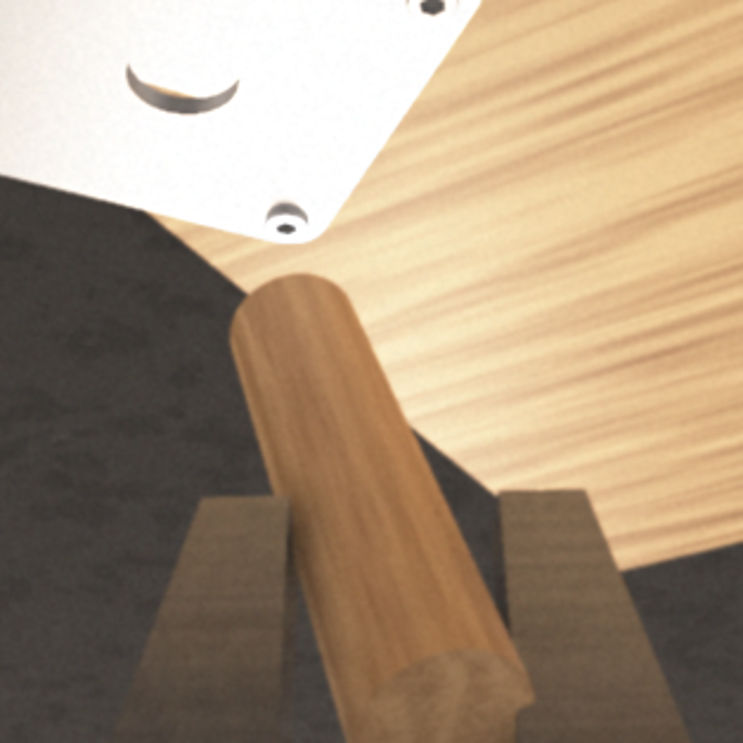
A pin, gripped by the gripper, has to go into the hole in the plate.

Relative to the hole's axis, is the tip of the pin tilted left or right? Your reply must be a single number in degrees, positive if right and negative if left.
-11
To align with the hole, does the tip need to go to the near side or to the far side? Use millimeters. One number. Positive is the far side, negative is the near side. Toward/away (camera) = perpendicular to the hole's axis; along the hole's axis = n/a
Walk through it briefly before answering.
Tip at [293, 329], hole at [183, 78]
Gap along the axis ≈ 32.6 mm
Pushed straight in, it lands at [302, 100]
Its miss has a component of 12.3 px to the far side
Scale that way ≈ 5.48 px/mm
Offset = 12.3 / 5.48 = 2.2 mm
Answer: -2.2
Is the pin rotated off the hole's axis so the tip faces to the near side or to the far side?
far side
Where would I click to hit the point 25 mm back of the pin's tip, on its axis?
[347, 472]
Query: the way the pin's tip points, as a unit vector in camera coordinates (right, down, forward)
[-0.28, -0.34, 0.90]
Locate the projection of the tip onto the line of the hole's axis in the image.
[155, 310]
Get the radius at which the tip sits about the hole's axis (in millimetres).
14.7
